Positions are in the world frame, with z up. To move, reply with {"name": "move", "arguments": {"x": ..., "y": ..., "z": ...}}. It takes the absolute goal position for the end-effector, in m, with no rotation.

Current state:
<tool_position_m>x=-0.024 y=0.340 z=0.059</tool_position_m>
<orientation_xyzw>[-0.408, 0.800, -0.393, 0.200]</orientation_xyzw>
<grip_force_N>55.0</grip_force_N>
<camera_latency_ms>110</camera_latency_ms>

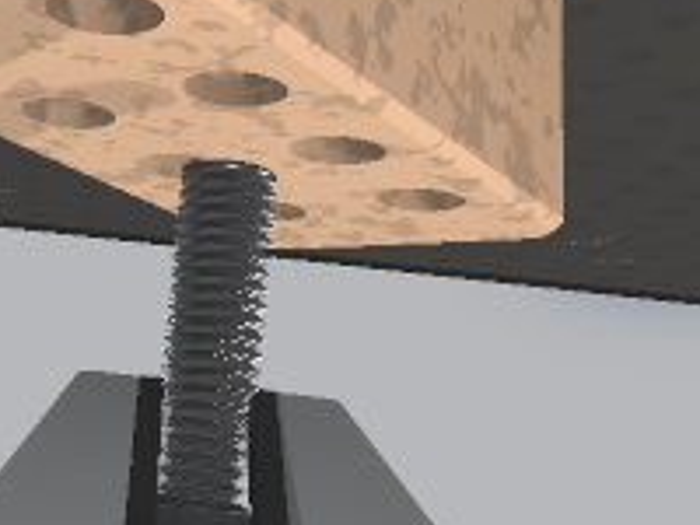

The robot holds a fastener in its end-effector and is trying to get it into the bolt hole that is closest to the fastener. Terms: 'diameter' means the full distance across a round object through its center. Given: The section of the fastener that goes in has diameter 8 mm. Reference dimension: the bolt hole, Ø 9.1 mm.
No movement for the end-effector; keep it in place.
{"name": "move", "arguments": {"x": -0.024, "y": 0.340, "z": 0.059}}

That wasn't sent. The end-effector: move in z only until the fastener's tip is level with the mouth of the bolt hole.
{"name": "move", "arguments": {"x": -0.024, "y": 0.340, "z": 0.051}}
